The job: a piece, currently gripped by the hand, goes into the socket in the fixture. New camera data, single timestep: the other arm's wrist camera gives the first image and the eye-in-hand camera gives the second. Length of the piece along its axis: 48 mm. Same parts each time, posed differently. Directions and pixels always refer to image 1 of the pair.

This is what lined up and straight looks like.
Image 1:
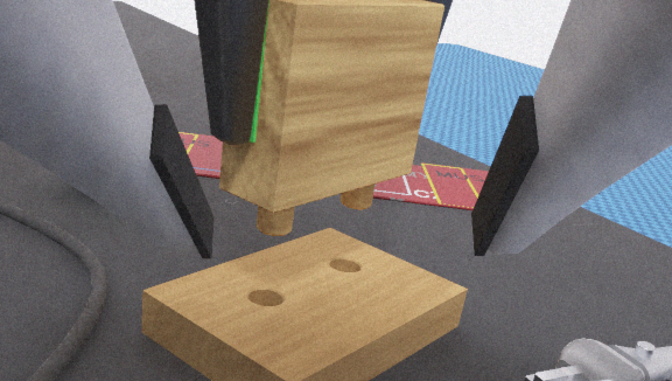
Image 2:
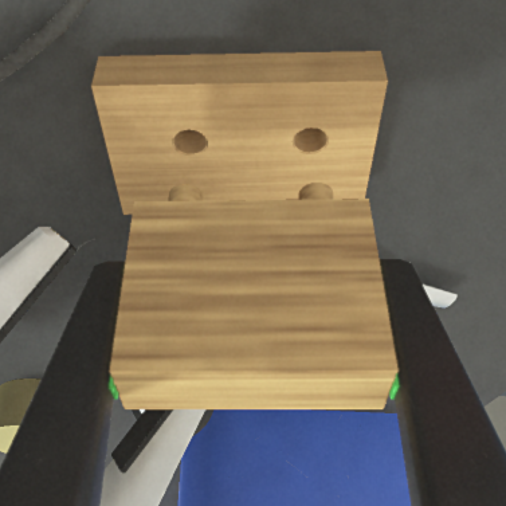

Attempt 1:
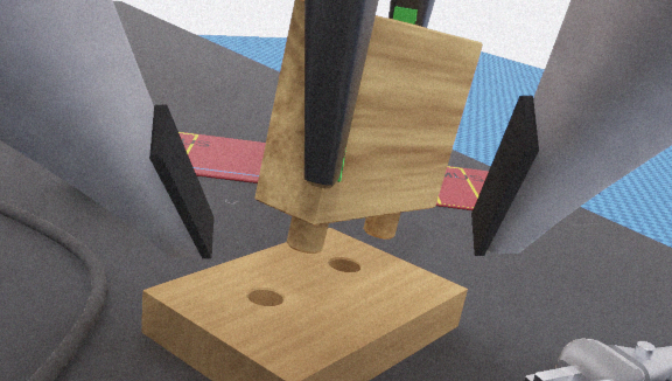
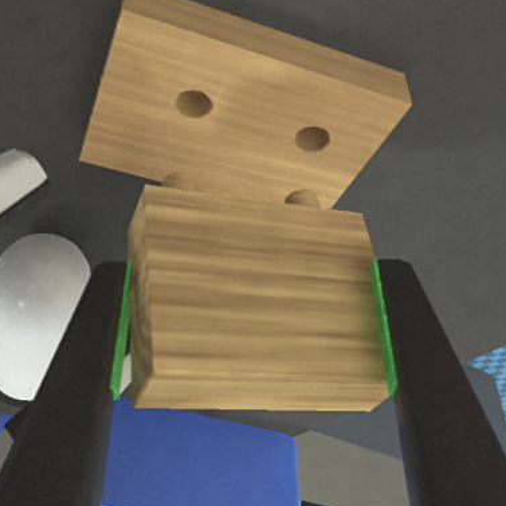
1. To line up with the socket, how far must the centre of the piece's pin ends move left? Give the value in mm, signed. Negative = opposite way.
6.9
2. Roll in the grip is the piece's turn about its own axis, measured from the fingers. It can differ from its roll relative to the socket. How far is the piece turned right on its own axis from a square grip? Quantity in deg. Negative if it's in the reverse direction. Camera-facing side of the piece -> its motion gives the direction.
-22
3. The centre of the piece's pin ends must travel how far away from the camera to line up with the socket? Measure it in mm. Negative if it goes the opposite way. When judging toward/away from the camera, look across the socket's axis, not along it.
4.7
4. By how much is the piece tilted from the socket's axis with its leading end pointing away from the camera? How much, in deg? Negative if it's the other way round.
-6
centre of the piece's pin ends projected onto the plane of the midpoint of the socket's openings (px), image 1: [335, 293]
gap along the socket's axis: 13.6 mm
